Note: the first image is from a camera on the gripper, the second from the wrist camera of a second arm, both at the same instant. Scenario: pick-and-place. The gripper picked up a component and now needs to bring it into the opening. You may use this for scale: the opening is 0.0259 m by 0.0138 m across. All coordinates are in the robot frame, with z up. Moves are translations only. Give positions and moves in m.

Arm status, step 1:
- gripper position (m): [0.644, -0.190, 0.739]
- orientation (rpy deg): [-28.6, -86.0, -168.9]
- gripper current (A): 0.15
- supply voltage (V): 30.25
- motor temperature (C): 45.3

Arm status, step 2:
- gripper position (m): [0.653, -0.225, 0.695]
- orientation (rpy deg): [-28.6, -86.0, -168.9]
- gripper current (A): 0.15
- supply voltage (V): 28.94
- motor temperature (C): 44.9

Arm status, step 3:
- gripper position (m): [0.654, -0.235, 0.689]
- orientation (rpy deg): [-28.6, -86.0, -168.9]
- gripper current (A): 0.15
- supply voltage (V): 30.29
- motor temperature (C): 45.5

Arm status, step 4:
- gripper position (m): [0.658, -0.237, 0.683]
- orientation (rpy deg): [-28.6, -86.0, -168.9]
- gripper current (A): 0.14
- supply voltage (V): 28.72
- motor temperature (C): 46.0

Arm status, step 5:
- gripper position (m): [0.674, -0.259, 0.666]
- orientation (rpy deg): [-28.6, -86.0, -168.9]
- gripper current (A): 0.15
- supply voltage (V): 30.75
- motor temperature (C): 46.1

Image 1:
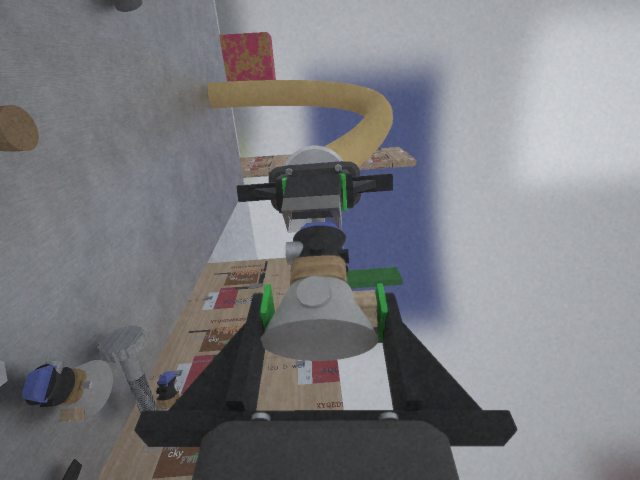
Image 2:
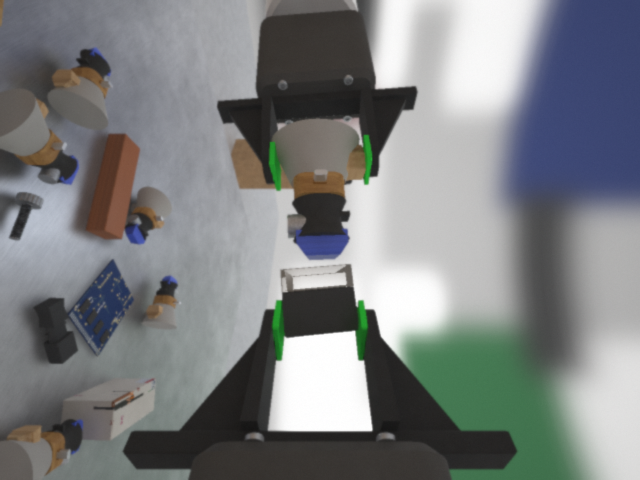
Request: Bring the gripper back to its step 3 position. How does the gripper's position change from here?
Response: [-0.020, 0.024, 0.023]

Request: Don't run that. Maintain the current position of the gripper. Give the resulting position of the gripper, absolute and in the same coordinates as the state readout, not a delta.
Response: [0.674, -0.259, 0.666]
